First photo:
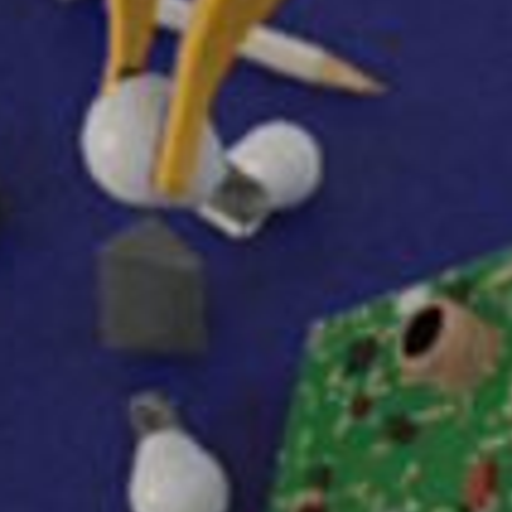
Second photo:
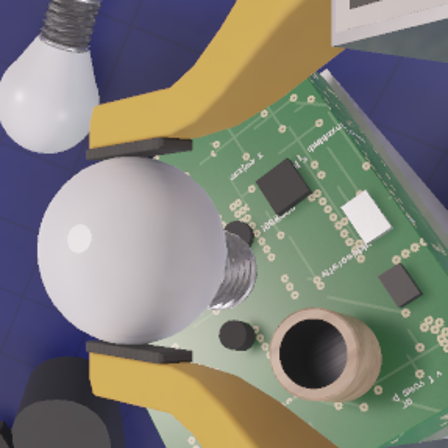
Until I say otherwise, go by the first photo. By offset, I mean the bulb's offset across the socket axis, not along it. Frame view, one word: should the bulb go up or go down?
down
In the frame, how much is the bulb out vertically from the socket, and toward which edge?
1 mm, toward the top edge
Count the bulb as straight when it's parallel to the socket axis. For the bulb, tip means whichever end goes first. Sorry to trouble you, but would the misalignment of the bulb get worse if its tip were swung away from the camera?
Yes
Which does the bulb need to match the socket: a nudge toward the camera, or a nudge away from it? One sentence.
It needs a nudge toward the camera.
